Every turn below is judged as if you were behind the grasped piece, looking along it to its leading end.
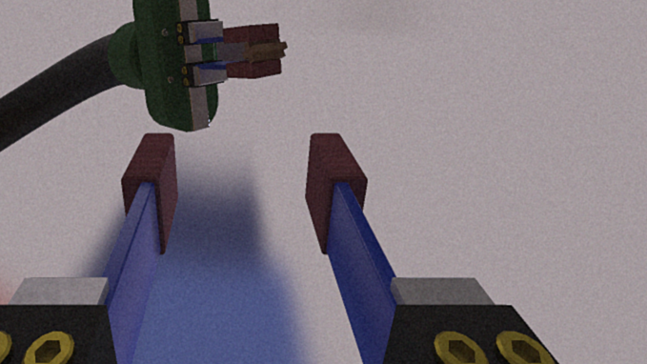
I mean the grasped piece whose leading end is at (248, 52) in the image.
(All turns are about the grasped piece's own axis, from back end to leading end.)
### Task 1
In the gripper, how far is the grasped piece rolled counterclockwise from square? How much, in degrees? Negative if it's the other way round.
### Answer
-21

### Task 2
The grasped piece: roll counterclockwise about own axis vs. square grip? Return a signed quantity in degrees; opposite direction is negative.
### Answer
-21

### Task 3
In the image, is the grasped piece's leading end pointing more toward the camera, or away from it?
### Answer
toward
